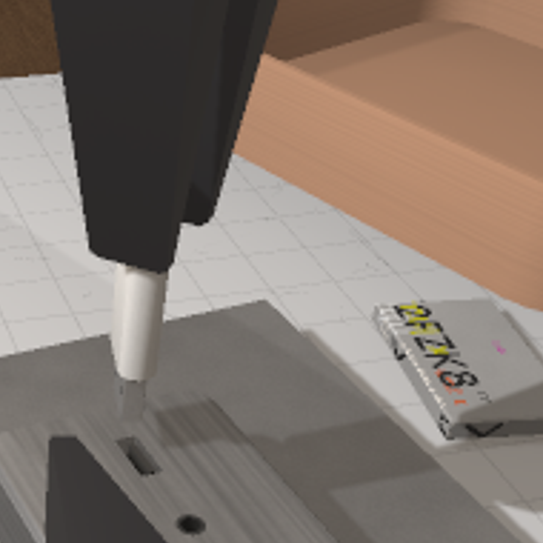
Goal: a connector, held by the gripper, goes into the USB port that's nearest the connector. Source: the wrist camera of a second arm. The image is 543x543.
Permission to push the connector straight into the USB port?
No. Roll the connector 19 degrees anticlockwise, as seen from its upper end. Shift the connector 3 mm to the right and 6 mm nearer to the camera. Then slide it straight in.

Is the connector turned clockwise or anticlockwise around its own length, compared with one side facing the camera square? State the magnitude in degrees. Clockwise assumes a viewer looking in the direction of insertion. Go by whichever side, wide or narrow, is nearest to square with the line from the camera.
11 degrees anticlockwise

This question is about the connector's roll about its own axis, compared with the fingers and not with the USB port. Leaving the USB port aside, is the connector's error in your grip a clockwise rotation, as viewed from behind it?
No

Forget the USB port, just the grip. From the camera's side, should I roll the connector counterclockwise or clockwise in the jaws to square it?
clockwise
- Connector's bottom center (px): [127, 403]
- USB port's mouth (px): [138, 455]
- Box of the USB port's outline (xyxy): [114, 435, 163, 477]
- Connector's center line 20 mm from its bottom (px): [136, 321]
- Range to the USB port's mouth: 25.0 cm
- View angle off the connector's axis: 53 degrees
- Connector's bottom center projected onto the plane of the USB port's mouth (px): [123, 437]
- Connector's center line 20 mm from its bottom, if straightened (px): [136, 321]
